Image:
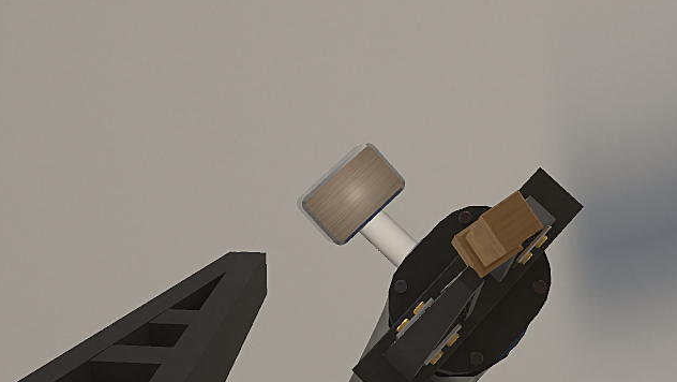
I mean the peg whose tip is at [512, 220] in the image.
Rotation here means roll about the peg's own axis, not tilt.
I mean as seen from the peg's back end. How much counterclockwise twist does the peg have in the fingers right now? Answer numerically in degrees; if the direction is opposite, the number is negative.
13

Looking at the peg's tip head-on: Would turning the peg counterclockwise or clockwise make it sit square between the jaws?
Counterclockwise

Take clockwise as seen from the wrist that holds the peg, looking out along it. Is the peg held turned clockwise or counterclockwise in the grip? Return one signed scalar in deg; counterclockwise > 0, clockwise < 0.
13
